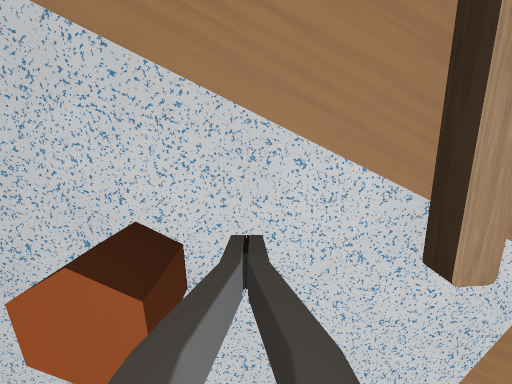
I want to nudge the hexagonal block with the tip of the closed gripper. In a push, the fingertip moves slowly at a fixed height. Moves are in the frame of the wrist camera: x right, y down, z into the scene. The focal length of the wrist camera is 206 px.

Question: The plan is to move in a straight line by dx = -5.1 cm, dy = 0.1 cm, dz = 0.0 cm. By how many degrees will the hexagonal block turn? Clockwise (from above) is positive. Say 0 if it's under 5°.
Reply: -12
